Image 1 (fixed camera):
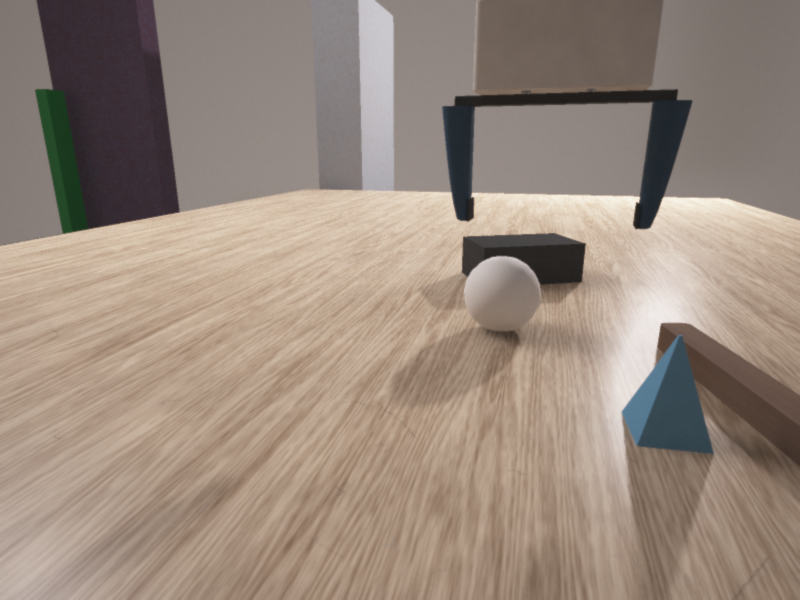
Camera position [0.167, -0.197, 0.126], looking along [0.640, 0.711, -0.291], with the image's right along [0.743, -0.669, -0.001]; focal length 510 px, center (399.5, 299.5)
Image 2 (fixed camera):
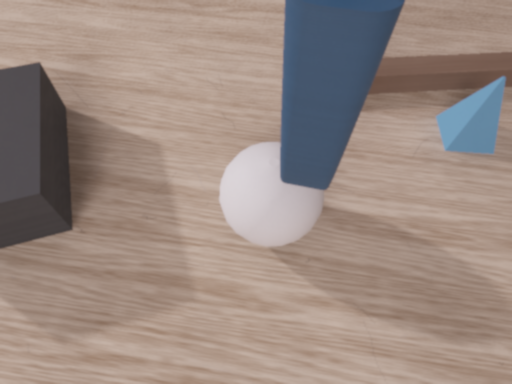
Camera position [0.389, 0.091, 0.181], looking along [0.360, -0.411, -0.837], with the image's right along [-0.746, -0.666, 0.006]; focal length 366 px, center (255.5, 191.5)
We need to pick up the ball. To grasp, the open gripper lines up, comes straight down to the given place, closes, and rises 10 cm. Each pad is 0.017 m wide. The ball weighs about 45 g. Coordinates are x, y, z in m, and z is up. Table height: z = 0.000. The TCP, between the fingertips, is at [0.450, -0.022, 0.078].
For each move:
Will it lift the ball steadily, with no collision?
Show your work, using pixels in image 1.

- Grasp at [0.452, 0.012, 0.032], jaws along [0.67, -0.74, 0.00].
Open fingertips: [432, 282] and [574, 286]
Their height above the table: 0.032 m
Way in: clear.
The fingers overlap it by 0.020 m from their tips.
Width at the pads: 0.049 m
Once gripped, the pads press on it about 10° from head-on.
Weight: about 45 g
Center of mass: [501, 293], 0.003 m horizontally from the middle of where it's gripped
The pads can hold that.
Answer: Yes
